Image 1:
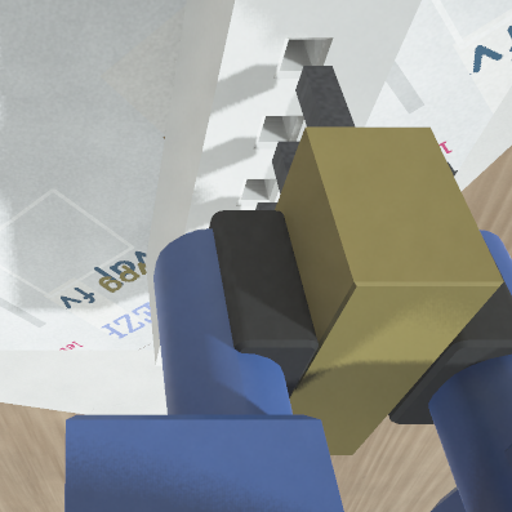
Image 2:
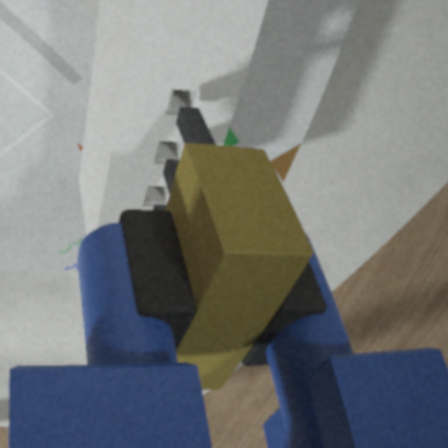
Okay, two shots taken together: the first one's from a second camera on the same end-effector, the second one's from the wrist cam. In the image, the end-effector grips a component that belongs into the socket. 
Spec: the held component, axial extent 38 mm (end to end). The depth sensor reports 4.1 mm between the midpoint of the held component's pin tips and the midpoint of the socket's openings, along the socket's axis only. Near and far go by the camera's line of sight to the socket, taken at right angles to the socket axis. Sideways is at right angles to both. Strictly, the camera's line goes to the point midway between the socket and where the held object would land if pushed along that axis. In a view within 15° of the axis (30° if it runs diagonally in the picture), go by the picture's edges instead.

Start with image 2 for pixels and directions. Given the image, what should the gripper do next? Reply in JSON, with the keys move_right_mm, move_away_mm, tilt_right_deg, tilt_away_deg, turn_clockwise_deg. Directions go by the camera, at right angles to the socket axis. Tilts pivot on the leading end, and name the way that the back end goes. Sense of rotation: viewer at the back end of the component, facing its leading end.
{"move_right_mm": 0.4, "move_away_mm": 0.2, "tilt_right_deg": 0, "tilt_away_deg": 1, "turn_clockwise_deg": 0}
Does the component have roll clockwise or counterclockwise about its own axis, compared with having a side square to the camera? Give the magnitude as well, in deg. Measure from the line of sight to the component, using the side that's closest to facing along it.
clockwise, 27 degrees
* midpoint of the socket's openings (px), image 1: (278, 132)
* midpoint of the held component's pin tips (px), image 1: (287, 151)
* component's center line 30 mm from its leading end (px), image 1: (337, 329)
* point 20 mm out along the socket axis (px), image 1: (308, 236)
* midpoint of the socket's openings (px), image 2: (171, 152)
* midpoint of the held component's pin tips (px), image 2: (173, 166)
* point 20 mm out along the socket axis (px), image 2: (195, 227)
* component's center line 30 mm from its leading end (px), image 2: (212, 293)
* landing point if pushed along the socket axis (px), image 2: (168, 152)
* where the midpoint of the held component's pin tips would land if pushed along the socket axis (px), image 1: (282, 132)
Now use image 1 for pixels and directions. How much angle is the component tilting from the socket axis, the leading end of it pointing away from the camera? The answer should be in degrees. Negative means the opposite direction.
-1
